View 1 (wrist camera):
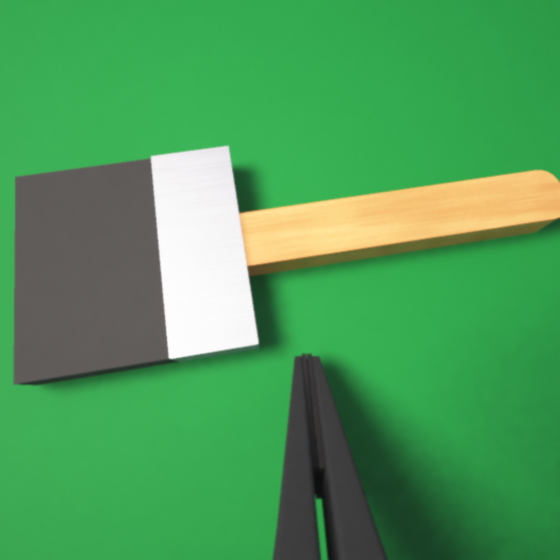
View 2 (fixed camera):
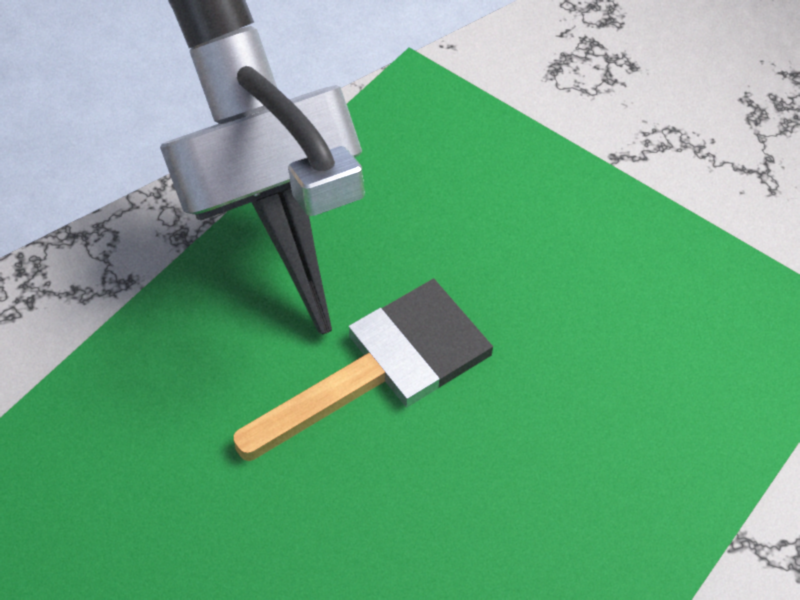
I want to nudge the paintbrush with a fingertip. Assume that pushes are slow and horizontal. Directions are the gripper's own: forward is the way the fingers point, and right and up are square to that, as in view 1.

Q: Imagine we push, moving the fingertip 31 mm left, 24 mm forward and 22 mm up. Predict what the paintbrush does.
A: It slides, and turns clockwise by about 10° (seen from above).
